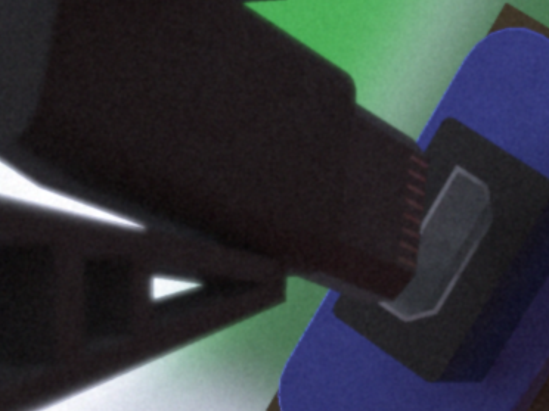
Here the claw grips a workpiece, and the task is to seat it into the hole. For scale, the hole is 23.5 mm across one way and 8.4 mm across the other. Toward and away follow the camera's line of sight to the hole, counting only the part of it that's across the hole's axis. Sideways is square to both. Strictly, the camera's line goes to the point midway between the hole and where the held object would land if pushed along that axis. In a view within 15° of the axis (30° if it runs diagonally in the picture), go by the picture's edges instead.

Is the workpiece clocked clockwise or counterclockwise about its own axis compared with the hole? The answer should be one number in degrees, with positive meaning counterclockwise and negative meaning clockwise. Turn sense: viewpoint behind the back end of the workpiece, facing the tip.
+33
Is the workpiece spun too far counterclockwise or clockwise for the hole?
Counterclockwise
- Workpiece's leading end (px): [400, 220]
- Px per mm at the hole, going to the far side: 6.0
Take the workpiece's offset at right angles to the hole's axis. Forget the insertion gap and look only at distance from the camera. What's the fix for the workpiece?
Move it away from the camera.
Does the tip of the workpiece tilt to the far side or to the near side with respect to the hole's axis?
Near side
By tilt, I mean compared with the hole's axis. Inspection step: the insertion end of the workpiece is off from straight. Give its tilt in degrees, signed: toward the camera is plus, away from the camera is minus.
19°
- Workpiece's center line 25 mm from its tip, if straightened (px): [304, 182]
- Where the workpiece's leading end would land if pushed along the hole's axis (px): [449, 239]
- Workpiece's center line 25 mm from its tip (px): [257, 146]
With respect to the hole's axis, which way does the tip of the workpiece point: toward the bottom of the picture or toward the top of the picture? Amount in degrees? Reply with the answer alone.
5° down
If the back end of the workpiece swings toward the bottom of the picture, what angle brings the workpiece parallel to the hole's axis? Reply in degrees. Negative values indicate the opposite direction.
+5
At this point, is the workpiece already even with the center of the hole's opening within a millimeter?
No
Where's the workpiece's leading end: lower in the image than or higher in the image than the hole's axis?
Higher
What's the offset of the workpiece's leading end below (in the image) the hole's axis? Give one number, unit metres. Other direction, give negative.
-0.0021
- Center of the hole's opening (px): [440, 250]
